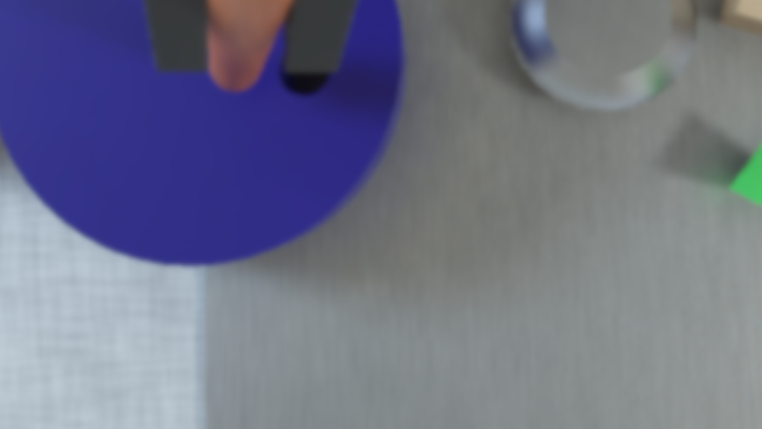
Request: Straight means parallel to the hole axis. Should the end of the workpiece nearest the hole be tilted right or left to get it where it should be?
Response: right
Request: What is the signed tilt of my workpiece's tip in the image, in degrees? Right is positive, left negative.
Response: -10°
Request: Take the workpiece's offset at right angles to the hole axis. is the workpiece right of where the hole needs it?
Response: no
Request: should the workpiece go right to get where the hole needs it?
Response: yes
